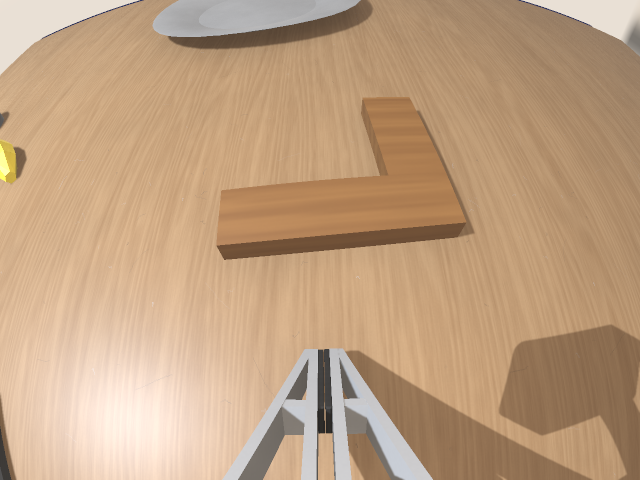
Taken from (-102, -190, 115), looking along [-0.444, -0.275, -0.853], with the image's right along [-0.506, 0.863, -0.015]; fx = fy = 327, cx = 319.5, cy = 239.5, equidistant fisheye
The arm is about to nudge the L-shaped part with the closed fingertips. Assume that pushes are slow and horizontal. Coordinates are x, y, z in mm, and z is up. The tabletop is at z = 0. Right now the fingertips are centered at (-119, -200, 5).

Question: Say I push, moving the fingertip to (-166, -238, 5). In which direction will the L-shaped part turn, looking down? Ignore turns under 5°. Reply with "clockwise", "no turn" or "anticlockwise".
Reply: clockwise
